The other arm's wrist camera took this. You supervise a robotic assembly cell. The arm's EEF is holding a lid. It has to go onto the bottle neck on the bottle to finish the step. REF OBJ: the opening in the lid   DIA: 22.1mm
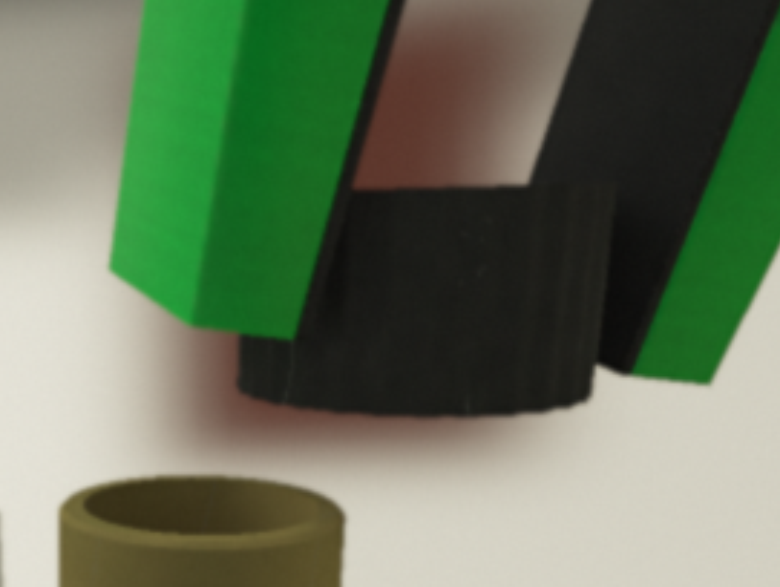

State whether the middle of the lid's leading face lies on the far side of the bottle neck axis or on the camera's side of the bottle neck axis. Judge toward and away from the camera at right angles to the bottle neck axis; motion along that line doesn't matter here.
far side

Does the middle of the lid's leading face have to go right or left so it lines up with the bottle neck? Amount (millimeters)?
left, 14.9 mm

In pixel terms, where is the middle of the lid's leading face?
[406, 389]

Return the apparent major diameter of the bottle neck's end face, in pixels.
276 px

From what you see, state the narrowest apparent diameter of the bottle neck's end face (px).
67 px

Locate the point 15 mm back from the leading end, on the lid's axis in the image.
[420, 190]

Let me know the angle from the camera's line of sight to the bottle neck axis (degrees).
76°

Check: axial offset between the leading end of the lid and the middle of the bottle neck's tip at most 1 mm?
no

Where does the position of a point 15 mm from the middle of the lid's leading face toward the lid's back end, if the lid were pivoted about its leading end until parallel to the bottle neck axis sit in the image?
[420, 190]

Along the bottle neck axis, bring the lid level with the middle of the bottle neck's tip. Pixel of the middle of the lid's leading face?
[399, 480]

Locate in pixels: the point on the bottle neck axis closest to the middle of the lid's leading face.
[201, 408]
